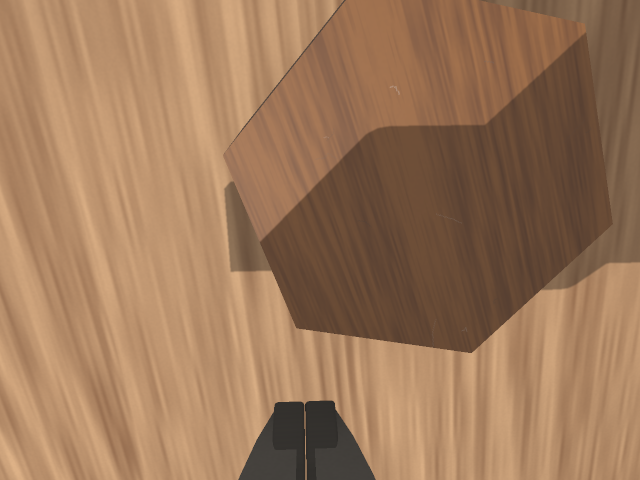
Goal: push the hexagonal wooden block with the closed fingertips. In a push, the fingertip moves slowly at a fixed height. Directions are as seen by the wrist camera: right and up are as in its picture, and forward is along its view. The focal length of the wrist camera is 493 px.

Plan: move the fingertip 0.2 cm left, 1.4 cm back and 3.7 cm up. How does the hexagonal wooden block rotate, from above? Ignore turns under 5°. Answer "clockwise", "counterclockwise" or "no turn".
clockwise

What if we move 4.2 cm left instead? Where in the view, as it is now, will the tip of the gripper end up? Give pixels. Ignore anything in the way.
[124, 417]

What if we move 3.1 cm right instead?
[438, 417]

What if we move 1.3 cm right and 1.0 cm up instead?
[361, 372]

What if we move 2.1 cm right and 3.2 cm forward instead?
[379, 379]
